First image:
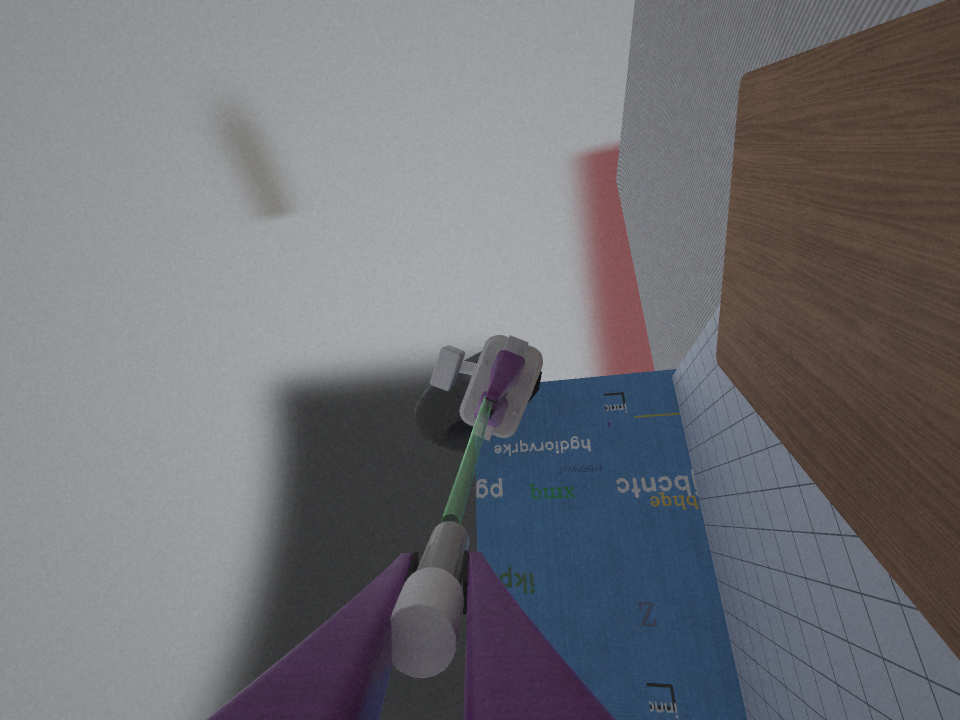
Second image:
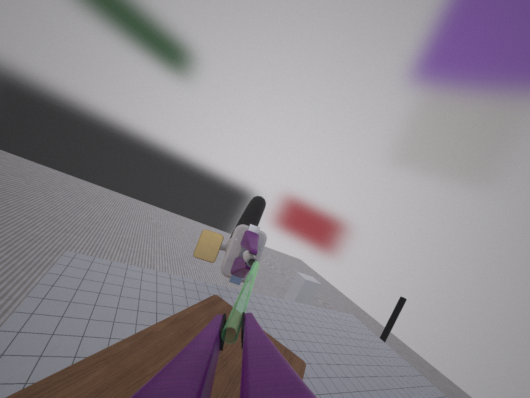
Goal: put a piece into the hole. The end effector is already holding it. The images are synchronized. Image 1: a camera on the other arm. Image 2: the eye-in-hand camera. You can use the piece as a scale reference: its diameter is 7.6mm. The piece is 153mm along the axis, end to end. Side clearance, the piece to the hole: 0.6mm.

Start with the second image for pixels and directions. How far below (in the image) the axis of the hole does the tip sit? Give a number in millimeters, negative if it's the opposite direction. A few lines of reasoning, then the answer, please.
Tip at (256, 264), hole at (251, 262)
Gap along the axis ≈ 20.2 mm
Pushed straight in, it lands at (254, 260)
Its miss has a component of 1.3 px toward the top of the picture
Scale that way ≈ 0.82 px/mm
Offset = 1.3 / 0.82 = 1.6 mm
Answer: -1.6
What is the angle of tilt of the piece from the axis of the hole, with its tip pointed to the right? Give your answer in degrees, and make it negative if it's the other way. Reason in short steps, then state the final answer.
Tip at (256, 264)
50 mm back along its center line: (252, 275)
If it were straight, that would be at (263, 276)
The difference has a component of 11.0 px to the left
At about 1.07 px/mm, that's 11.0 / 1.07 = 10.3 mm
Its back end leans asin(10.3 / 50) = 12° that way, so its tip points to the right
Answer: 12
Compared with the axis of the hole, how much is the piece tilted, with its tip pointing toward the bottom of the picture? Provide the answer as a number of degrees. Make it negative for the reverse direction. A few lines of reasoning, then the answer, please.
Tip at (256, 264)
50 mm back along its center line: (252, 275)
If it were straight, that would be at (263, 276)
The difference has a component of 1.1 px toward the top of the picture
At about 1.11 px/mm, that's 1.1 / 1.11 = 1.0 mm
Its back end leans asin(1.0 / 50) = 1° that way, so its tip points toward the bottom of the picture
Answer: 1
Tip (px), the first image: (451, 521)
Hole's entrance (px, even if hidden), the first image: (450, 540)
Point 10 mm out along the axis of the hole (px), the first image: (453, 527)
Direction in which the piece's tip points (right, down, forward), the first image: [-0.11, 0.21, -0.97]
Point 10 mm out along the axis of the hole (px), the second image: (252, 263)
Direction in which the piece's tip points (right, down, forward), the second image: [0.04, 0.09, 0.99]
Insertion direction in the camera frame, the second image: [-0.17, 0.07, 0.98]
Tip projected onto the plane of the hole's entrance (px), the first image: (442, 547)
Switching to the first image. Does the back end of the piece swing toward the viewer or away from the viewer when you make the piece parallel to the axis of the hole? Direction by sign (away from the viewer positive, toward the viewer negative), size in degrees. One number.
12
